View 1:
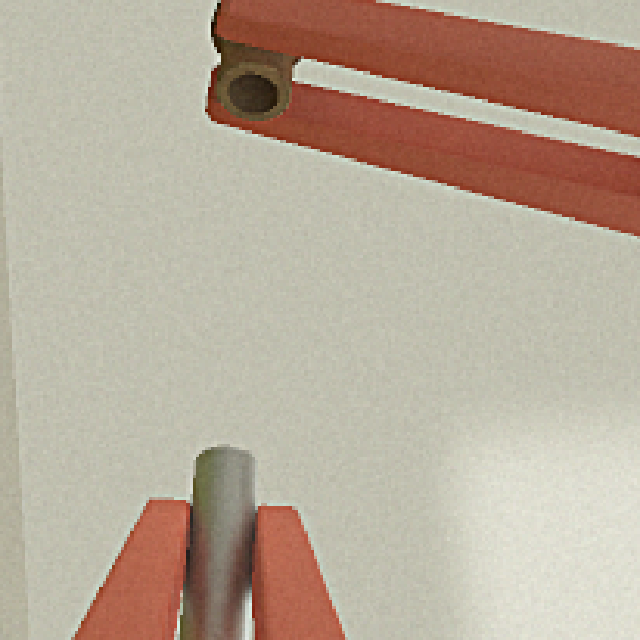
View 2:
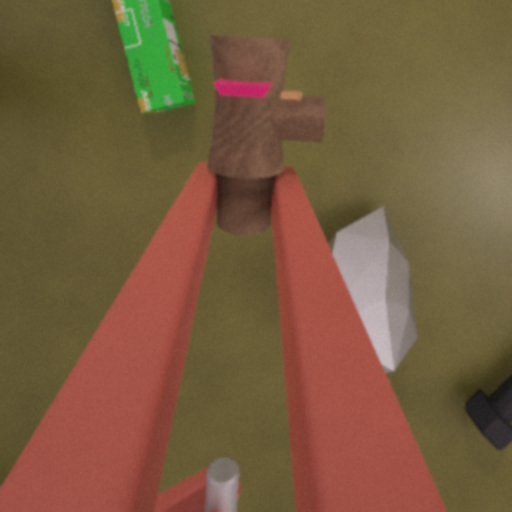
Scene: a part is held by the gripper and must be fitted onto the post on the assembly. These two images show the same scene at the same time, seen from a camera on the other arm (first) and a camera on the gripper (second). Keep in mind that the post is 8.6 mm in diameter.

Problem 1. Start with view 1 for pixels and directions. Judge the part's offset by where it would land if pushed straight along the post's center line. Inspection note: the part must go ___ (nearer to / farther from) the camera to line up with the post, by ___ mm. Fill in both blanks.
Nearer to, 1.6 mm
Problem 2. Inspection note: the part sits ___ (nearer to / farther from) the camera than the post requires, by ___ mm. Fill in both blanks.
Farther from, 1.6 mm
